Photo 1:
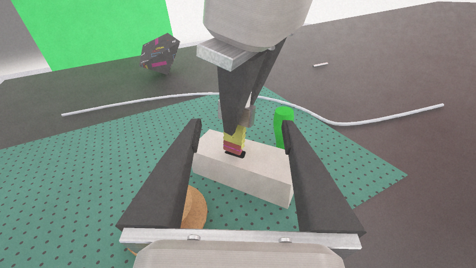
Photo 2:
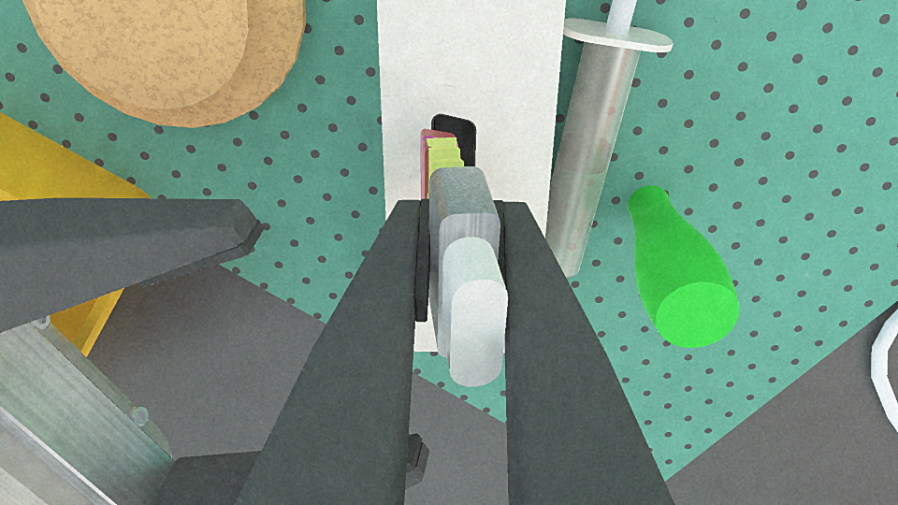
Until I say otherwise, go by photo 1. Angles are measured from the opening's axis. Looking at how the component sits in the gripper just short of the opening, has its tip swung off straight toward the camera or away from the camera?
Its tip has swung 5° toward the camera.
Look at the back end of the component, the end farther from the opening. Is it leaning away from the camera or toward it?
Away
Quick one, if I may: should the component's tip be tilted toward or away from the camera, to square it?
Away
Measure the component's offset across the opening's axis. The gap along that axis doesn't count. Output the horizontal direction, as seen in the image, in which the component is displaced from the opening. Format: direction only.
left
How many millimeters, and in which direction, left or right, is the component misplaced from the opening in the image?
2.1 mm, left
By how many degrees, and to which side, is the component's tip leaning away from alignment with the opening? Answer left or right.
8 degrees, left
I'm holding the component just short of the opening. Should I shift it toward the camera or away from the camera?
I should shift it away from the camera.
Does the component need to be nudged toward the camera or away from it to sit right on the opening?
Away from it
